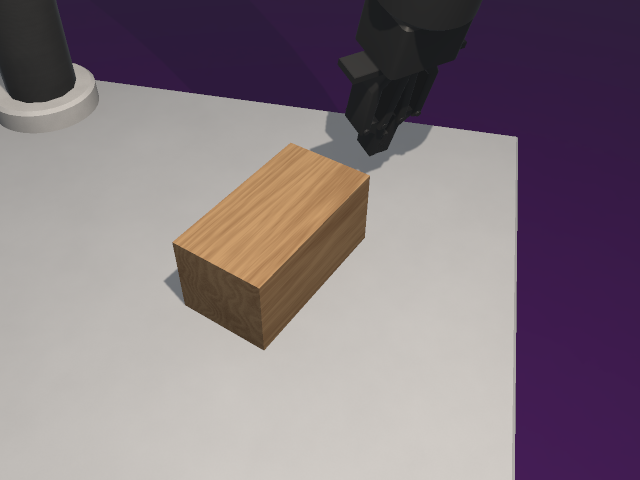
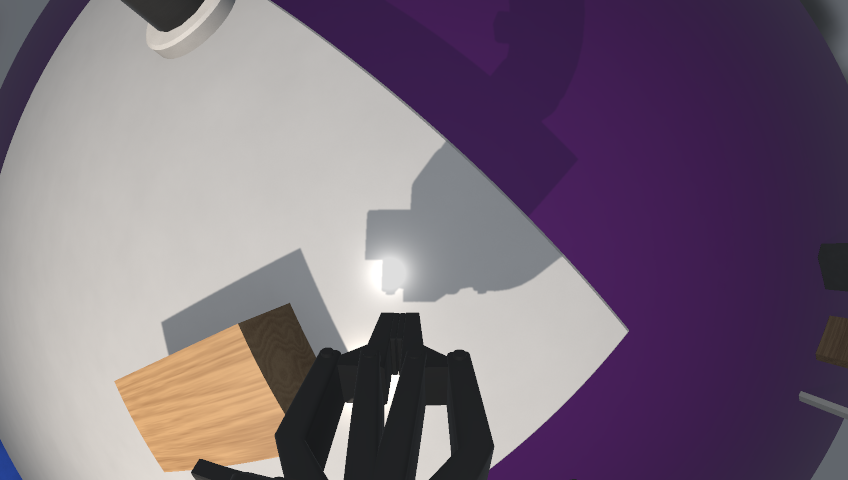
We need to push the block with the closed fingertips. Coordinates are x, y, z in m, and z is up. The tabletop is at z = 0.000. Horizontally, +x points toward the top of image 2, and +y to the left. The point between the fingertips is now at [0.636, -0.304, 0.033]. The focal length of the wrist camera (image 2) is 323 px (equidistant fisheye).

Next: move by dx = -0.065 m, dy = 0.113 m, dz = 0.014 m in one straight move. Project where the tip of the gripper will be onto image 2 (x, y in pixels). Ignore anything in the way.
[201, 430]

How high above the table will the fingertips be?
0.047 m

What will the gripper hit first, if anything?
The block
